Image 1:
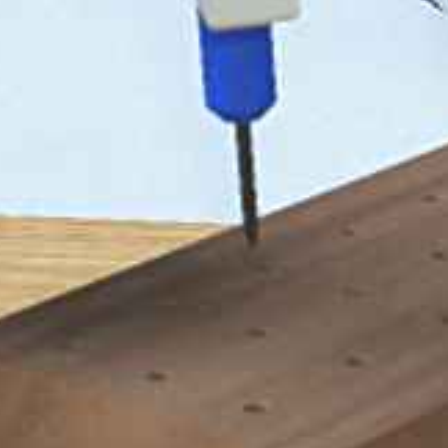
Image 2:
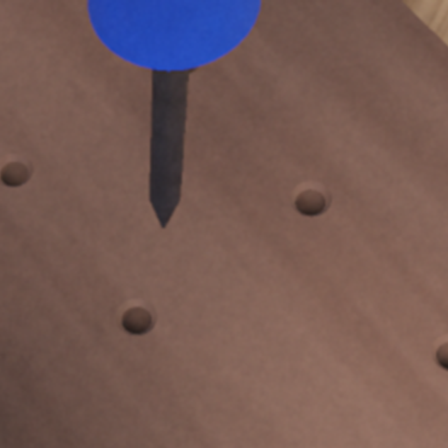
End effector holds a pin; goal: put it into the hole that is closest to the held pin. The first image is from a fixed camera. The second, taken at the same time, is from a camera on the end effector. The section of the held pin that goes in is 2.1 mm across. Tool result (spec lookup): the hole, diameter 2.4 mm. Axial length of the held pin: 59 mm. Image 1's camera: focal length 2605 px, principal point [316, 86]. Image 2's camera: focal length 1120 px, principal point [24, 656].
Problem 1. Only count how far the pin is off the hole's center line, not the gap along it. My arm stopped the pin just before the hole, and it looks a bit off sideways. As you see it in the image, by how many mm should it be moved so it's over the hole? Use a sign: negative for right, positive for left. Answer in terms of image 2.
+1.8 mm
